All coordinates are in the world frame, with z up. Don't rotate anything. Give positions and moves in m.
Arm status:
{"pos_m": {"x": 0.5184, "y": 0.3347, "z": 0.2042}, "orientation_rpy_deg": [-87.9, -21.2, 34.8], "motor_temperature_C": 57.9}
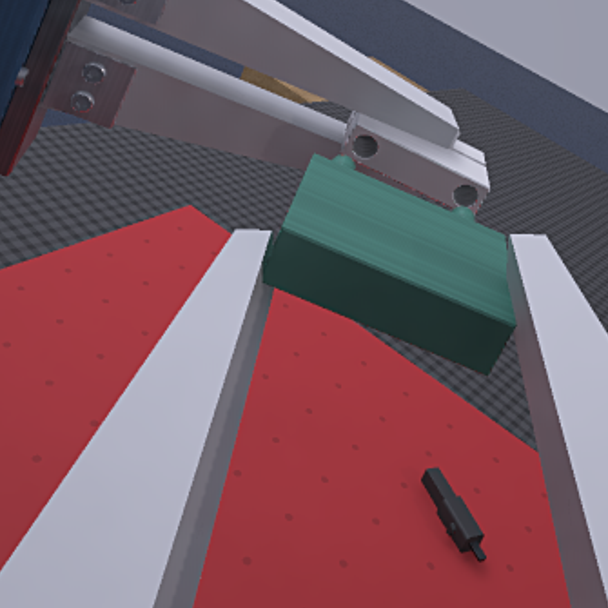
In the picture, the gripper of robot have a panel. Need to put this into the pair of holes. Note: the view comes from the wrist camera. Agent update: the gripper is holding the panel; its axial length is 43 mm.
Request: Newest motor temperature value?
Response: 57.9 C
